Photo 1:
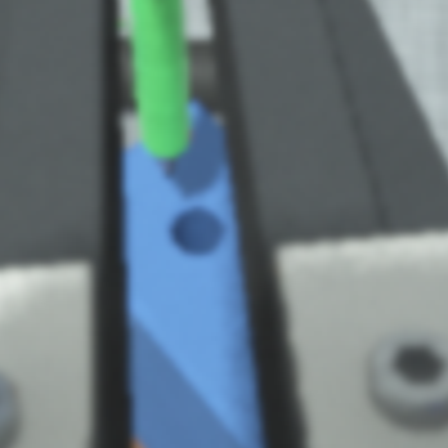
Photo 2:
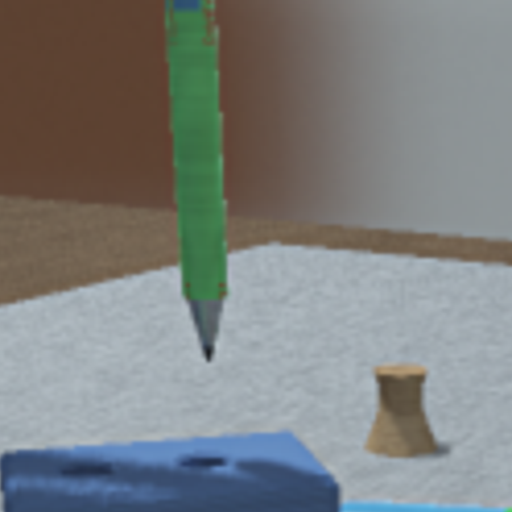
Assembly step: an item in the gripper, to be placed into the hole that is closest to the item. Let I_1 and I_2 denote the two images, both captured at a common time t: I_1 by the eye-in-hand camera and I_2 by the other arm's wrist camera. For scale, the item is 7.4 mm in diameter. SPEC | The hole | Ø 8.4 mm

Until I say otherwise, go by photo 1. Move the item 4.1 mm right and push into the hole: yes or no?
Yes. It's already straight, so go ahead.
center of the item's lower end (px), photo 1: (168, 176)
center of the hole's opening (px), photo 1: (197, 228)
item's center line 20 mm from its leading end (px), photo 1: (163, 98)
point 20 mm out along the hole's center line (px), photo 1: (194, 155)
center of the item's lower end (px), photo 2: (208, 362)
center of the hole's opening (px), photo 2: (204, 459)
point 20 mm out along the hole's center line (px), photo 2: (197, 339)
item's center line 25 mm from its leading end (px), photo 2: (200, 206)
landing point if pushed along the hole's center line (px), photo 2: (213, 453)
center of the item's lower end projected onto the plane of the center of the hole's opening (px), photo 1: (171, 231)
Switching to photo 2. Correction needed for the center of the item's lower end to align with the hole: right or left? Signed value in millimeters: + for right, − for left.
-1.6
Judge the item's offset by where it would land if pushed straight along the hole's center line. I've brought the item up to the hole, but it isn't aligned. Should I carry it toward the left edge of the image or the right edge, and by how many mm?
The left edge, 1.6 mm
